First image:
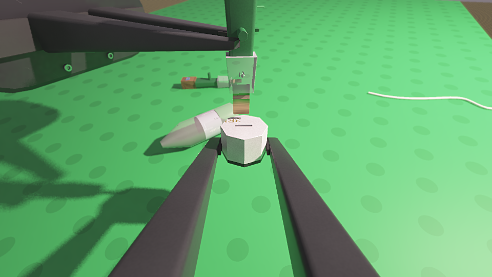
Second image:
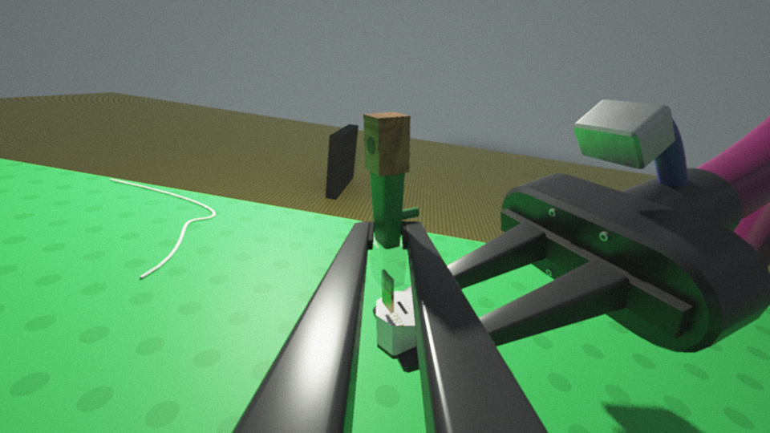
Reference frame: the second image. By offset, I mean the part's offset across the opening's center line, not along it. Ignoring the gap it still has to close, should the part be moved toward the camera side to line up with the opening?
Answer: No
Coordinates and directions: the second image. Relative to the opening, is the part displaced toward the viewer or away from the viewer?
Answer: Toward the viewer
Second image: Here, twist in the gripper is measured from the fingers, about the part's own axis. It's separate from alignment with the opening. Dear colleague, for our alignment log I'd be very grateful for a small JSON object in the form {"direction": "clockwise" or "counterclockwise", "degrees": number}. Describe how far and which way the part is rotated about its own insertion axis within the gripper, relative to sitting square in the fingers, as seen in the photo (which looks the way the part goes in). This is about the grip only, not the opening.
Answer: {"direction": "counterclockwise", "degrees": 26}
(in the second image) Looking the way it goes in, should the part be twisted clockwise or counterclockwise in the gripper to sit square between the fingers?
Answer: It should be twisted clockwise in the gripper.
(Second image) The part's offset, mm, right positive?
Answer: -7 mm
